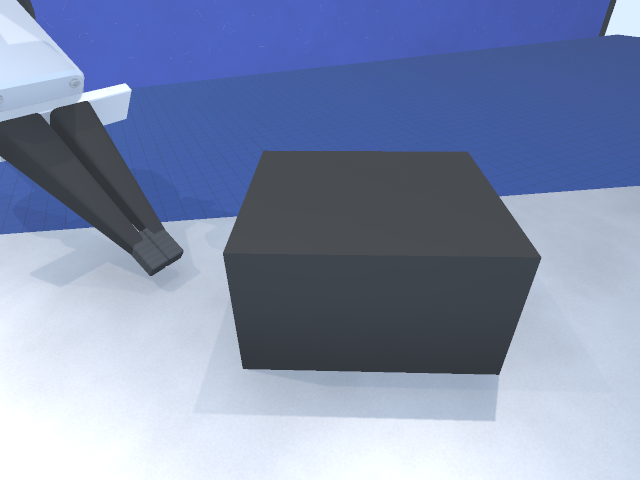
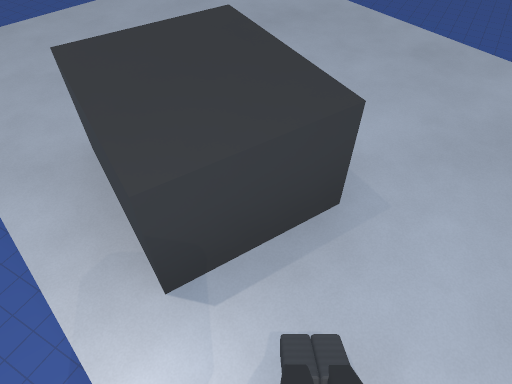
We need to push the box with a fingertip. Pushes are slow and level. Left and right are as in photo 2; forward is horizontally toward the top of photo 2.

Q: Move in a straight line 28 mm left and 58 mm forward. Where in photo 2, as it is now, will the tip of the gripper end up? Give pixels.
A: (227, 200)

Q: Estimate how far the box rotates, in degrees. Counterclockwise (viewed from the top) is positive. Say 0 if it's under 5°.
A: 0
